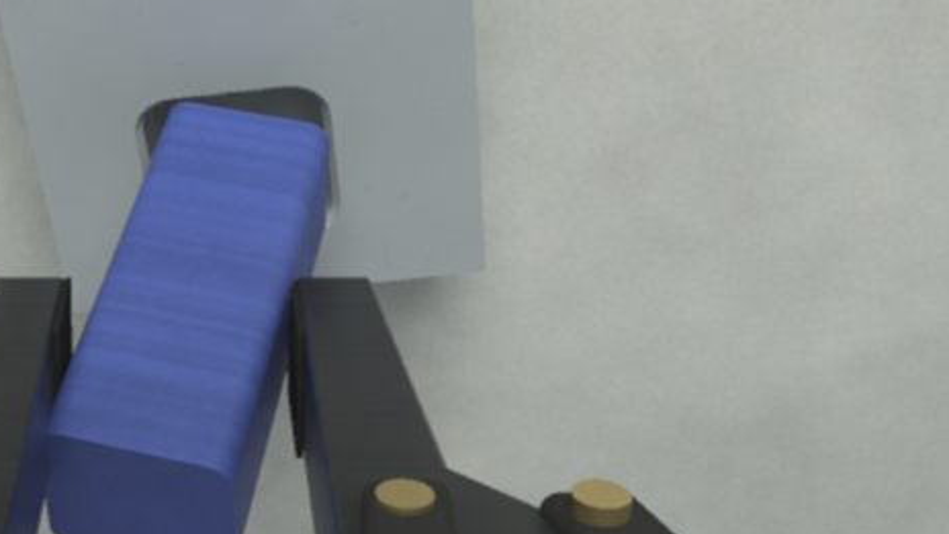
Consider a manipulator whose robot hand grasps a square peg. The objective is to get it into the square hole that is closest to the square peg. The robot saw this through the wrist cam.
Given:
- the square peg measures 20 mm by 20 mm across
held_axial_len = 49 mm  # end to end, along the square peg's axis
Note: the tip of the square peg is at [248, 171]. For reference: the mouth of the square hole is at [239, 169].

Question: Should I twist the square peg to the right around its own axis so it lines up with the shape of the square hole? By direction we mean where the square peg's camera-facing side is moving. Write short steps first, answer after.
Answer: Across its leading end, its midline runs from [171, 157] to [327, 185]
Matched to the square hole, that would run from [172, 164] to [327, 177]
So it's rolled about 8° to the right
Answer: no

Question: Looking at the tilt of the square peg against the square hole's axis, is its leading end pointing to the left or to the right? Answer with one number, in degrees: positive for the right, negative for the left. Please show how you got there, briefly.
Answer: Leading end at [248, 171]
30 mm back along its center line: [185, 362]
If it were straight, that would be at [256, 348]
The difference has a component of 72.2 px to the left
At about 9.16 px/mm, that's 72.2 / 9.16 = 7.9 mm
Its rear end leans asin(7.9 / 30) = 15° that way, so its leading end points to the right
Answer: +15

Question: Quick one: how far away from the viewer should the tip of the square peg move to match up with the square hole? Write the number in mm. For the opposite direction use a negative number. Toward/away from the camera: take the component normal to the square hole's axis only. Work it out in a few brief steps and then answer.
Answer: Leading end at [248, 171], square hole at [239, 169]
Gap along the axis ≈ 4.9 mm
Pushed straight in, it lands at [247, 146]
Its miss has a component of 22.8 px toward the viewer
Scale that way ≈ 6.11 px/mm
Offset = 22.8 / 6.11 = 3.7 mm
Answer: +3.7

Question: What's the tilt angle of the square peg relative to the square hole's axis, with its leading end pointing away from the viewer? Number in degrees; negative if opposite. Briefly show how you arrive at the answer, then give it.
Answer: If it were straight, the square peg would be seen about 40° from end-on
It's seen about 47° from end-on
Its rear end leans 47 - 40 = 7° away from the viewer, so its leading end points toward the viewer
Answer: -7
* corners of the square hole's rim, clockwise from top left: [137, 109], [319, 88], [335, 226], [164, 244]
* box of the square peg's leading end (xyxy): [168, 99, 331, 239]
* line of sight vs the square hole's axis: 39 degrees
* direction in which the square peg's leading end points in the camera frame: [0.25, -0.62, 0.75]
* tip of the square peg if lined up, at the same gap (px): [240, 194]
